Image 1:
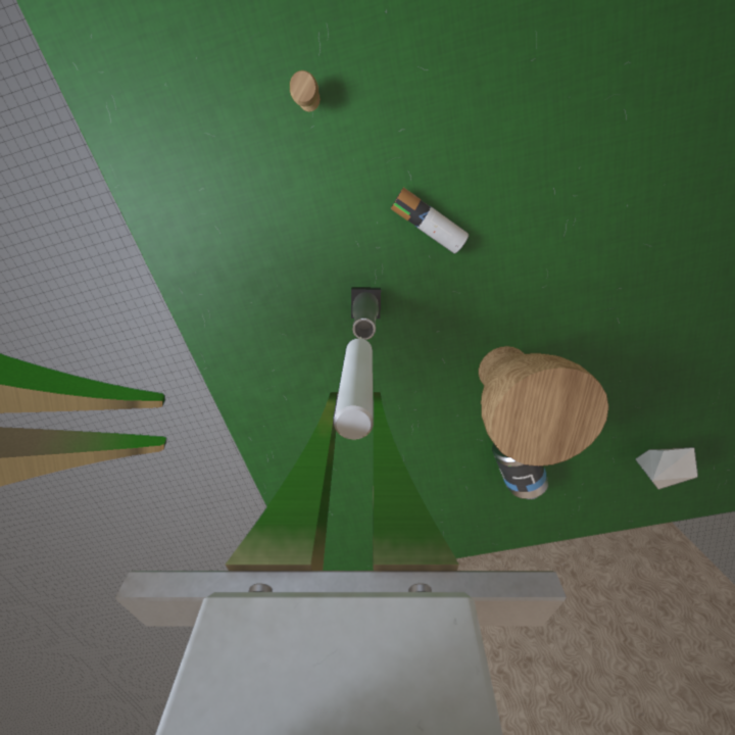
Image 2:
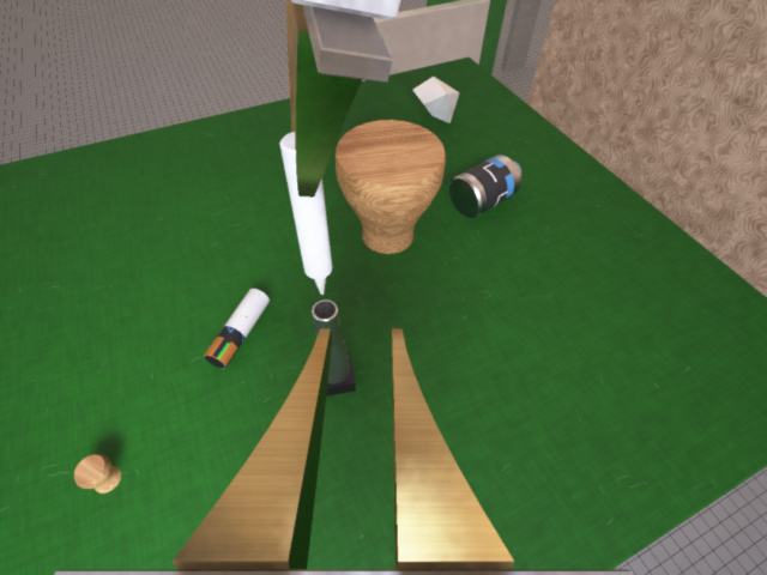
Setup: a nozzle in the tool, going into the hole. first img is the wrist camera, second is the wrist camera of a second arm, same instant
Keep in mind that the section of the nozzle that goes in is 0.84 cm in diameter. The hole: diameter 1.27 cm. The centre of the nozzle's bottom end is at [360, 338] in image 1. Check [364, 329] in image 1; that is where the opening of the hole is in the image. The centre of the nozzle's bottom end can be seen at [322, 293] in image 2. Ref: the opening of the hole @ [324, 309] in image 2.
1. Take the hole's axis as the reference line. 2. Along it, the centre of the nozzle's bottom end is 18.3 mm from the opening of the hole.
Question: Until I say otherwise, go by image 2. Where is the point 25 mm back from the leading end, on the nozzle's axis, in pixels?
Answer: [317, 263]
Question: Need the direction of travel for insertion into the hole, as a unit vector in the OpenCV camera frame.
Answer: [-0.01, 0.61, 0.79]
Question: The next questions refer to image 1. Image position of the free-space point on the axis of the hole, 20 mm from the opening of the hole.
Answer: [363, 338]
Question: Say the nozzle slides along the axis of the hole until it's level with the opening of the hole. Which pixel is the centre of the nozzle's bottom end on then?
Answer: [361, 329]
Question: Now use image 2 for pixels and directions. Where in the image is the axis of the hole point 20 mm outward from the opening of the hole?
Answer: [321, 289]
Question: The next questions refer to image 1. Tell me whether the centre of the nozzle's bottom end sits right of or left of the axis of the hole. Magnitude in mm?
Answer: 1.9 mm left
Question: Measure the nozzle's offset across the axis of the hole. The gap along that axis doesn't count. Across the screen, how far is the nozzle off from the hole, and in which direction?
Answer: 1.9 mm to the left
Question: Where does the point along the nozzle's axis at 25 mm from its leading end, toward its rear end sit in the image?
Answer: [359, 352]
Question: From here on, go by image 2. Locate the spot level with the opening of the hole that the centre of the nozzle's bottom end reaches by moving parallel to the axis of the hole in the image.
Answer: [325, 312]
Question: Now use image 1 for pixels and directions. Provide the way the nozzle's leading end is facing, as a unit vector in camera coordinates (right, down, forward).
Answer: [-0.01, -0.39, 0.92]
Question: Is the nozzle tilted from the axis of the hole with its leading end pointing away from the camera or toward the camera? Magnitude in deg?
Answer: 0.1° toward
